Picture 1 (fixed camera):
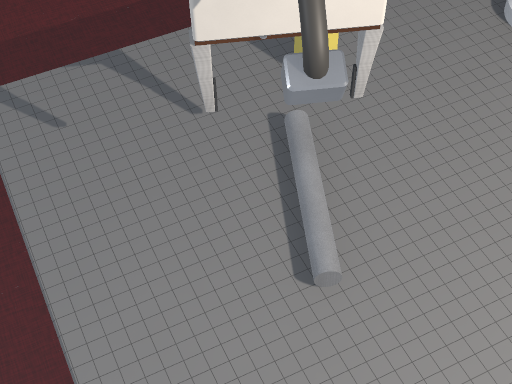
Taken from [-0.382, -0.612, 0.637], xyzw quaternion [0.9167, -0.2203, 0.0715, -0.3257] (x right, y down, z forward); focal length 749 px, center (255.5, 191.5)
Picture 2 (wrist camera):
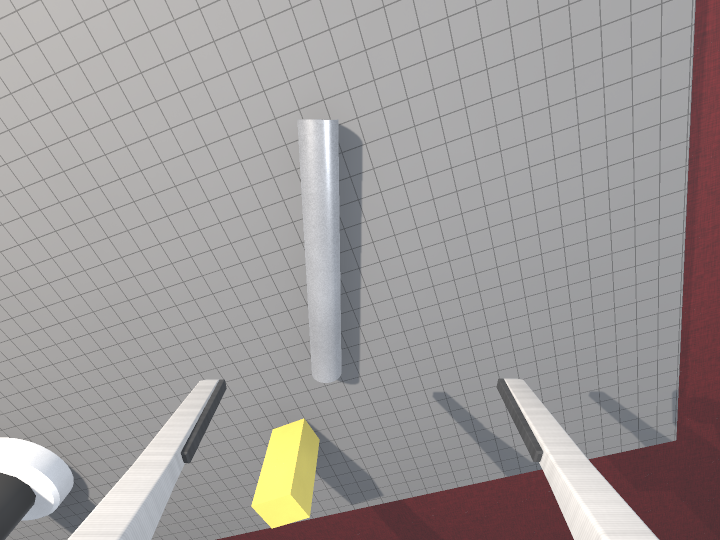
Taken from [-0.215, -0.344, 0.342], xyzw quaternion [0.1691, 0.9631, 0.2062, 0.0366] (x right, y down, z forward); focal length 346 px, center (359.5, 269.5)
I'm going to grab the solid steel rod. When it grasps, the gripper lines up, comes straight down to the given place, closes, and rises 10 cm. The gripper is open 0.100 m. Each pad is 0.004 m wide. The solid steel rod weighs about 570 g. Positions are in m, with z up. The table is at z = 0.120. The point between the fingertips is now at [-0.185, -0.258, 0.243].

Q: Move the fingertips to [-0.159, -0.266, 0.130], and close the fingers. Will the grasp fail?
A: No.
